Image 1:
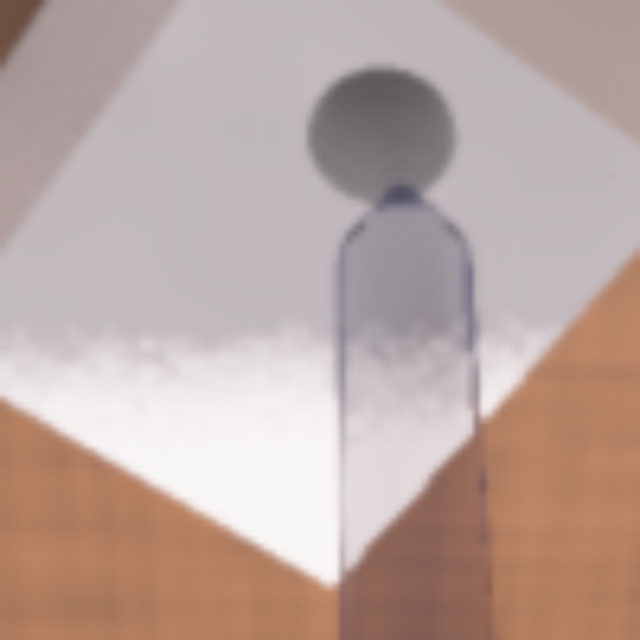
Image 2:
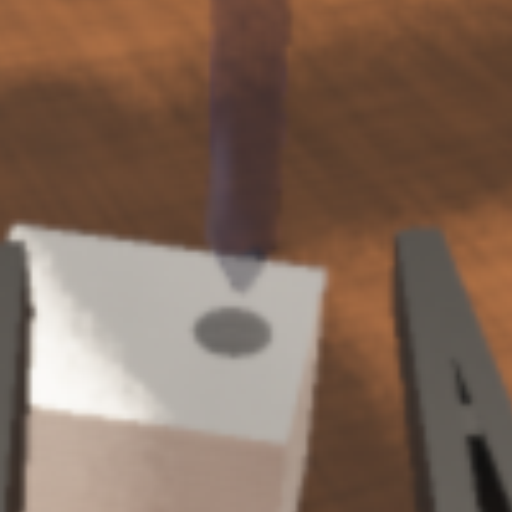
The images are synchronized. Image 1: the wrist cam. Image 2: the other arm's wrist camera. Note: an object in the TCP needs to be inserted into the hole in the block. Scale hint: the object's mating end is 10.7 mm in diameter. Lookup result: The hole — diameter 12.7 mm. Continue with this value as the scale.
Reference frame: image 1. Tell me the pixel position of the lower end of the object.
(402, 198)

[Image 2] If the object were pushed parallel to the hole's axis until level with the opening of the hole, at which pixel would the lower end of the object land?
(237, 337)

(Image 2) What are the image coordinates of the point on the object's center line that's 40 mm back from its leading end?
(248, 63)

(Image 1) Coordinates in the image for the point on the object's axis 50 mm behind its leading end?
(415, 601)

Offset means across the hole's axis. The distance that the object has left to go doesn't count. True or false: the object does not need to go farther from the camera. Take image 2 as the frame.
False

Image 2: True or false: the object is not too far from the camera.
True

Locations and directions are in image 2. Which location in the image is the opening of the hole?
(232, 331)

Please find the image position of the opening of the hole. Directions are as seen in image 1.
(381, 137)

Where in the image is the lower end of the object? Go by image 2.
(241, 287)

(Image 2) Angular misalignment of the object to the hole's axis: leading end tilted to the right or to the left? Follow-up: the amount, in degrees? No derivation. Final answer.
Right, 2 degrees

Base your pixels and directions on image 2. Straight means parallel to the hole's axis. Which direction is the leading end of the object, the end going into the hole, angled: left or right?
right

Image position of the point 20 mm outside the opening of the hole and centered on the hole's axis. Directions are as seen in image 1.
(383, 266)

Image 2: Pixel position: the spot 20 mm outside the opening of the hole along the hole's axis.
(239, 229)

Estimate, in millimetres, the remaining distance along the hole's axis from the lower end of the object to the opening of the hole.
9.9 mm

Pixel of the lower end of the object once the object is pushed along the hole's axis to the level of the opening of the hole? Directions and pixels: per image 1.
(400, 136)

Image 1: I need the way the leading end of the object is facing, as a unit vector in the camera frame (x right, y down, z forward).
[-0.03, -0.75, 0.66]

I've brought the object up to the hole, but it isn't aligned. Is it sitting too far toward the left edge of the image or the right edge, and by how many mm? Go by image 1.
The right edge, 1.6 mm

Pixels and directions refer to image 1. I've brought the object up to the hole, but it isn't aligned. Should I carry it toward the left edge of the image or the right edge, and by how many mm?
The left edge, 1.6 mm
